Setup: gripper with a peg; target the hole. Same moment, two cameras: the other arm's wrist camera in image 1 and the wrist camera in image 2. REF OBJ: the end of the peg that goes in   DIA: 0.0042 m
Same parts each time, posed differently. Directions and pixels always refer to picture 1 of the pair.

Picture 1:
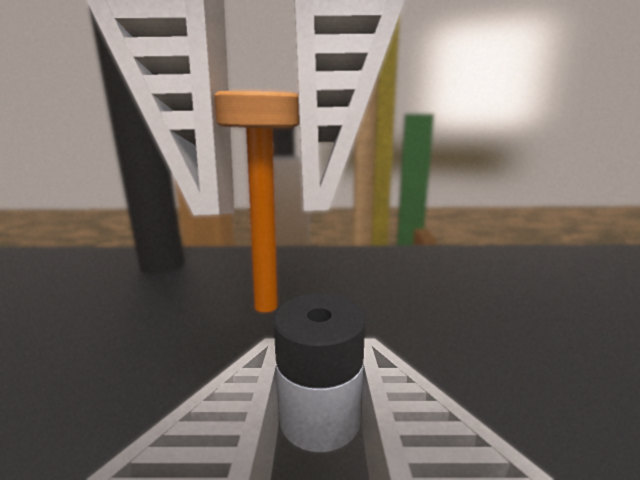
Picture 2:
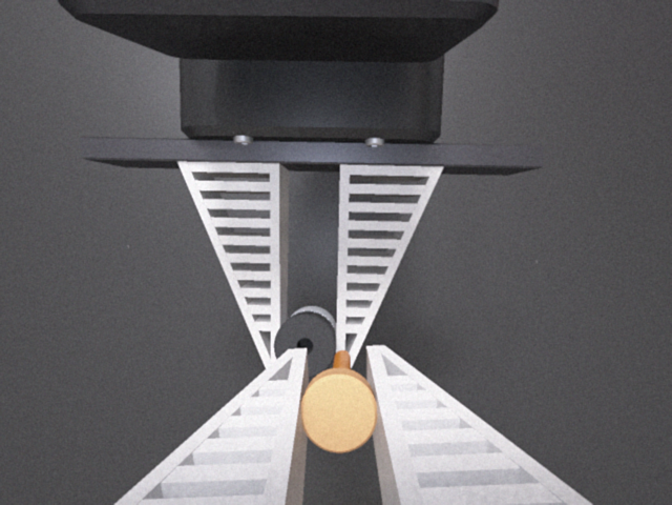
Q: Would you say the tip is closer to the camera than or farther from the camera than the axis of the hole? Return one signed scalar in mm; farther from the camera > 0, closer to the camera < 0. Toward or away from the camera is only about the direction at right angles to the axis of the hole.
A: 4
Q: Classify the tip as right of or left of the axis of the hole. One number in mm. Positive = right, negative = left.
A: -10
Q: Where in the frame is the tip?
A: (266, 306)

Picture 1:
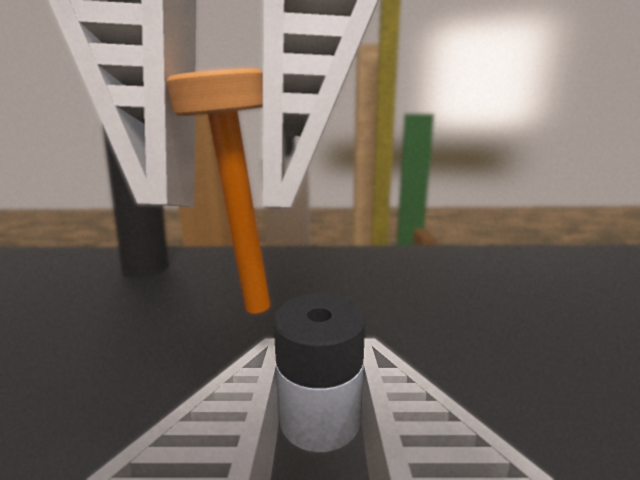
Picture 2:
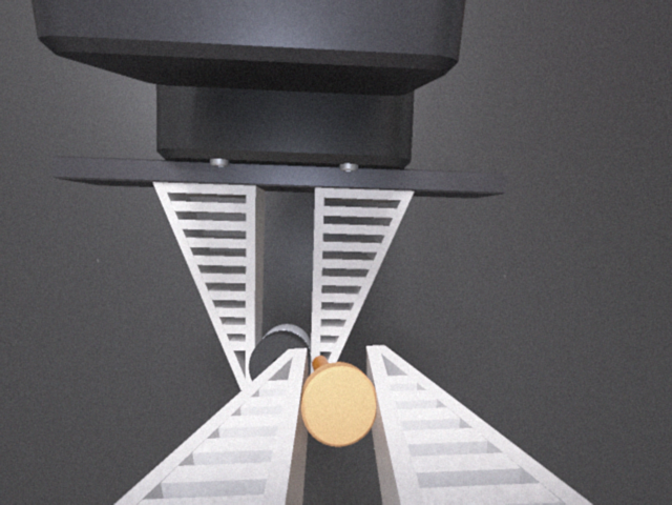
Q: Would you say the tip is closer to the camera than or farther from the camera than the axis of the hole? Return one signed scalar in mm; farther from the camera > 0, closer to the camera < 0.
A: 0
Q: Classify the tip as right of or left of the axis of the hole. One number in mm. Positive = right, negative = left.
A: -11
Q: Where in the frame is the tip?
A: (257, 306)

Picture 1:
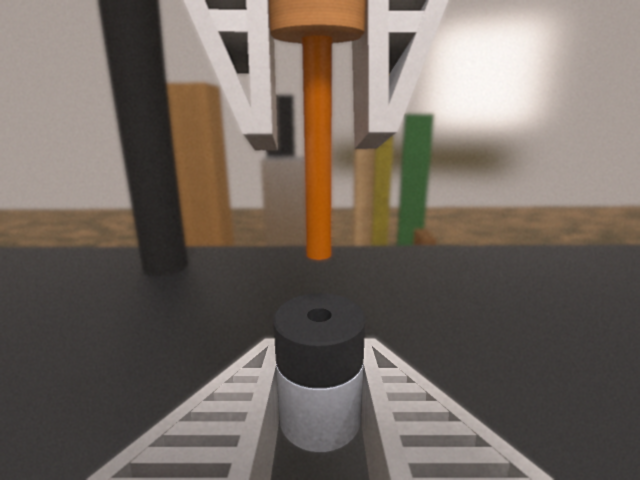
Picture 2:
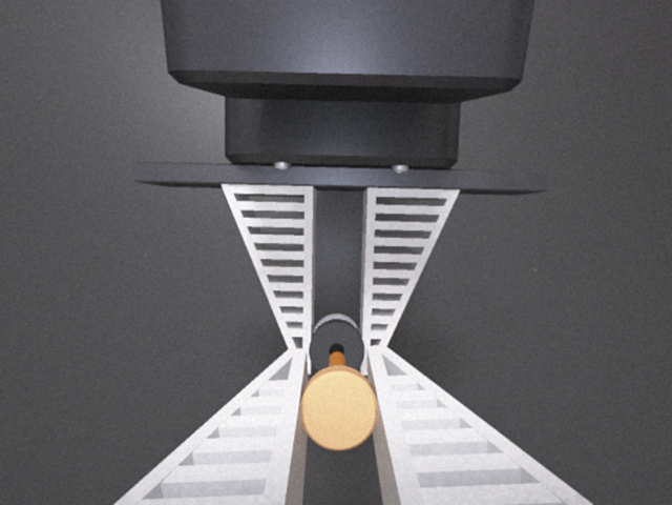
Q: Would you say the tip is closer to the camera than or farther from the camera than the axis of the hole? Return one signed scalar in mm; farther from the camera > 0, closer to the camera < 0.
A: 0
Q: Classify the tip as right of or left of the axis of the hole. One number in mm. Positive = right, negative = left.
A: 0
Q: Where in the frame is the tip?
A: (318, 254)

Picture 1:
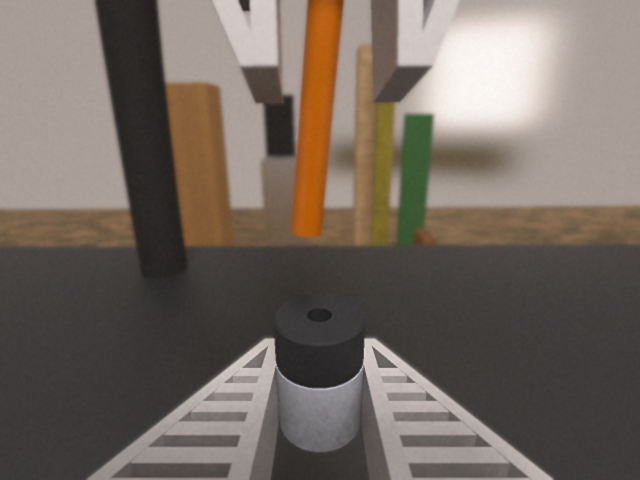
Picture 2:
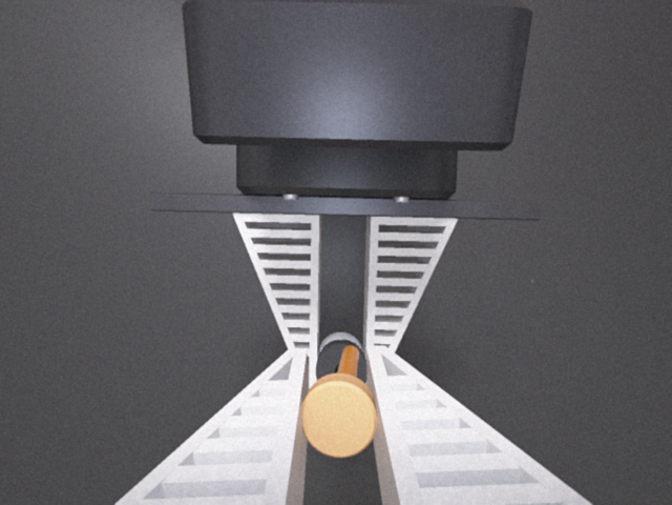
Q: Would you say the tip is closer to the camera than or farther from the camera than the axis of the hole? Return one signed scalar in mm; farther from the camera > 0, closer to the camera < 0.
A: -9
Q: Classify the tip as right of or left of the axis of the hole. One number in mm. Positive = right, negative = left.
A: -2
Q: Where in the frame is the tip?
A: (306, 232)

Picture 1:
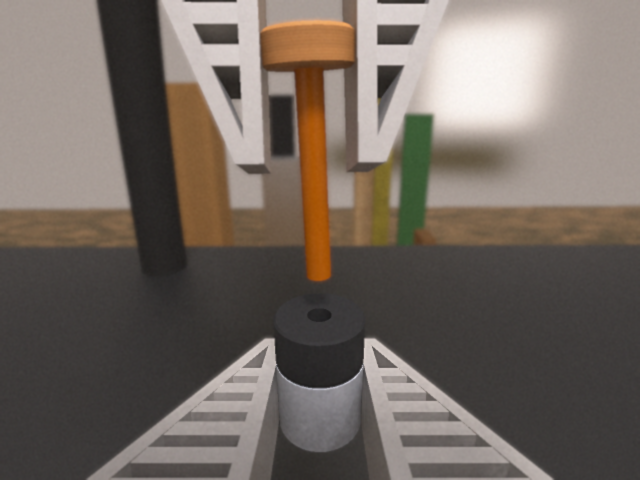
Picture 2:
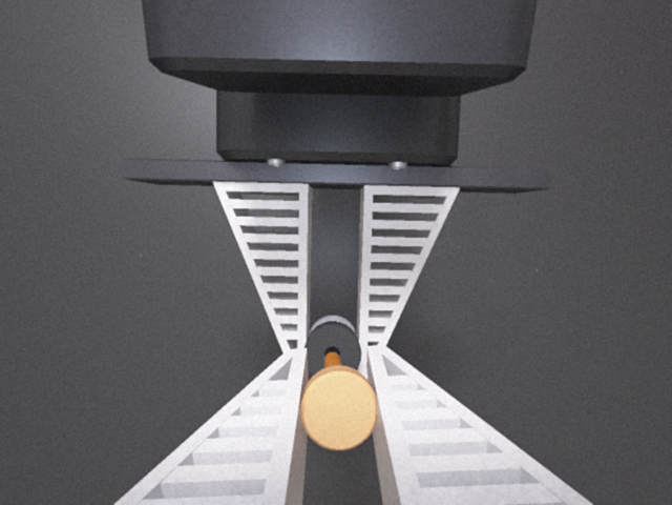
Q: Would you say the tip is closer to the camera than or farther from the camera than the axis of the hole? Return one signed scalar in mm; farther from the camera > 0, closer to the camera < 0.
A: 0
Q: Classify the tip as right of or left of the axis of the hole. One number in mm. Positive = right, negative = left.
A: 0
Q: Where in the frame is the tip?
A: (318, 275)
